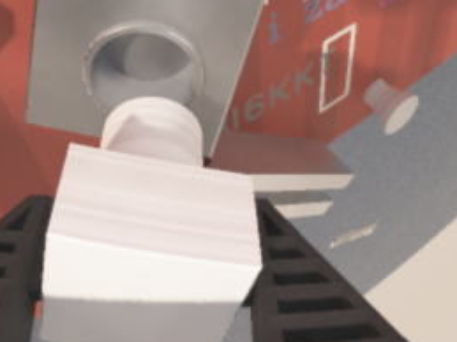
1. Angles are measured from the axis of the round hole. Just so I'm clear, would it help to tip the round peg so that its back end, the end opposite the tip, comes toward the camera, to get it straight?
No
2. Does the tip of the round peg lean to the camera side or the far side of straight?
It leans to the far side, by 2°.
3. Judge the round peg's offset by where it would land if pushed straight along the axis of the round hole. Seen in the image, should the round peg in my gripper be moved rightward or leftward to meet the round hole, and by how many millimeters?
Leftward, 3.8 mm
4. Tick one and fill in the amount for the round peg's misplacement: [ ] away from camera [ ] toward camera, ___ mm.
Away from camera, 8.9 mm
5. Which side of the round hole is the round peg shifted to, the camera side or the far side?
The far side, 8.9 mm.
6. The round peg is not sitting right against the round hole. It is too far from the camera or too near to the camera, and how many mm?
Too far from the camera, by 8.9 mm.
